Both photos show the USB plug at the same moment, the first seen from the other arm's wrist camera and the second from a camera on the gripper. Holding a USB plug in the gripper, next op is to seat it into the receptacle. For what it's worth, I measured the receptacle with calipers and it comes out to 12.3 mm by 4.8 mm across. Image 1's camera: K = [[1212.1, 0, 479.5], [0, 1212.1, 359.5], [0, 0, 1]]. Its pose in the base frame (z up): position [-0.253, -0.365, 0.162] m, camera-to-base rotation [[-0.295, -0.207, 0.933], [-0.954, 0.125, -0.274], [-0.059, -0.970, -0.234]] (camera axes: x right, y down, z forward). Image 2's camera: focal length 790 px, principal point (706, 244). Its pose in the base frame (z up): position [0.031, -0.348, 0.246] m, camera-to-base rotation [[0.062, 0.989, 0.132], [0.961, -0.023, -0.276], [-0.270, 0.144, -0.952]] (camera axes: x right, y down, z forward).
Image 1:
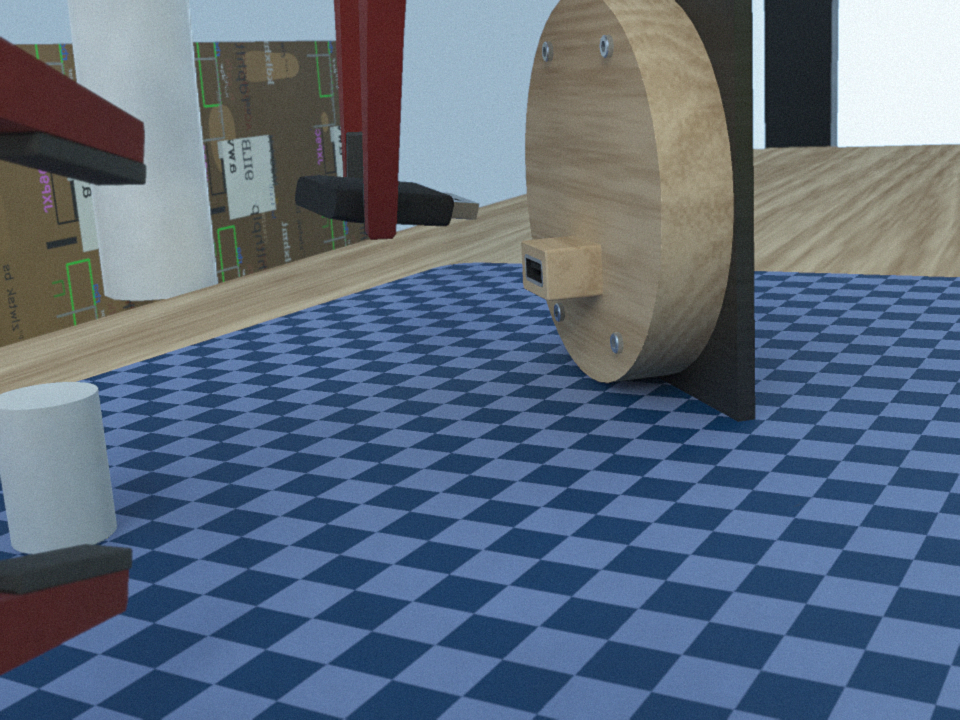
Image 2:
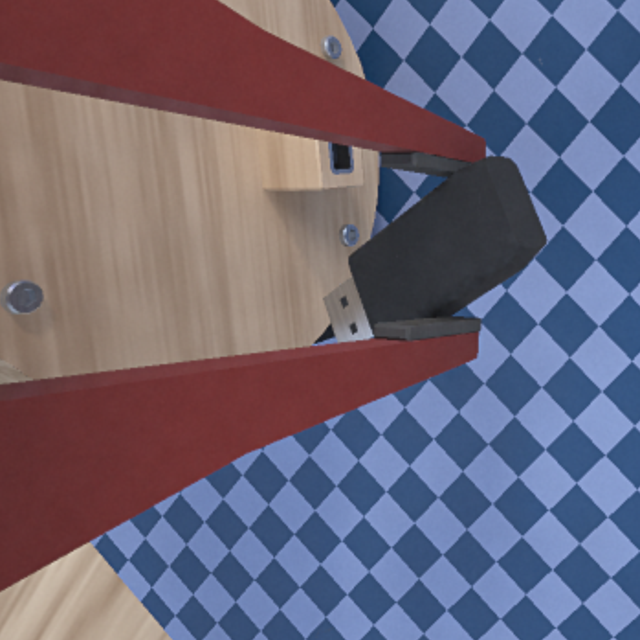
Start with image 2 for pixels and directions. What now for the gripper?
Tilt the USB plug's tail end 27° down in the image and 14° away from the camera, pivoting on its tip. Roll it 10° counterclockwise, as seen from its tail end. Shift the USB plug 36 mm up in the image and 9 mm away from the camera. Then guide it straight in.
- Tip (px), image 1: (463, 206)
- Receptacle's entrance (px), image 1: (533, 270)
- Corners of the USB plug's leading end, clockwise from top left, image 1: (450, 192), (480, 203), (476, 220), (447, 208)
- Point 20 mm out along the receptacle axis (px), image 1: (455, 278)
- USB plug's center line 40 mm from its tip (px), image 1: (346, 199)
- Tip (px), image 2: (342, 326)
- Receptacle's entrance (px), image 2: (339, 138)
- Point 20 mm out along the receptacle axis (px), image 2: (426, 135)
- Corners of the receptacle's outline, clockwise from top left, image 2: (327, 106), (345, 107), (350, 168), (333, 169)
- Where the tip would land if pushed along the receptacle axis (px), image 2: (307, 324)
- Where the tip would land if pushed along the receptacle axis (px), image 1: (491, 203)
